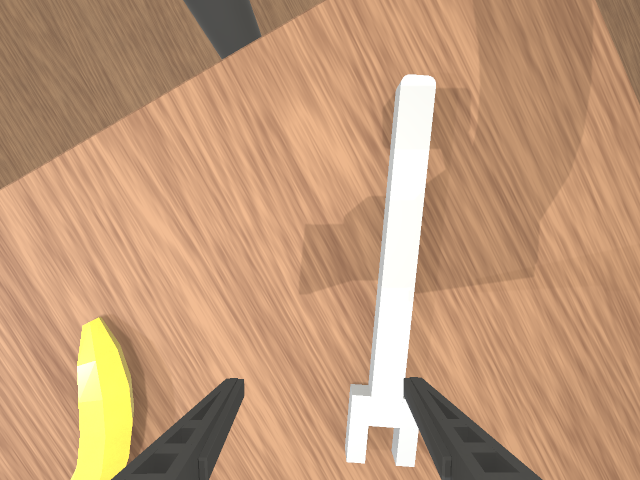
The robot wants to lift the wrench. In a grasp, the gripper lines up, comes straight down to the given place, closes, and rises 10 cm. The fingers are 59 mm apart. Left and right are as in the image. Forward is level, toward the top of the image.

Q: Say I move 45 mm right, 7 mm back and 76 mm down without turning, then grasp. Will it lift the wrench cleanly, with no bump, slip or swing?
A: Yes.

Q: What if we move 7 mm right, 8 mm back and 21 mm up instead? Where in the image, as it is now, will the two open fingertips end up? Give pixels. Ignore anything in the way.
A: (248, 453) and (444, 452)

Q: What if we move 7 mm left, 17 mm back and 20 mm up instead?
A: (206, 479) and (397, 479)

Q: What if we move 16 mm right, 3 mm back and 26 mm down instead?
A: (293, 360) and (421, 359)

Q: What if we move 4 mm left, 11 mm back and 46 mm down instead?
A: (260, 354) and (370, 353)

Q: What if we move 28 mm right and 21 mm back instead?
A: (320, 439) and (476, 439)

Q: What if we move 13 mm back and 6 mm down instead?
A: (249, 409) and (398, 408)

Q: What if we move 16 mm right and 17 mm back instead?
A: (288, 428) and (445, 427)
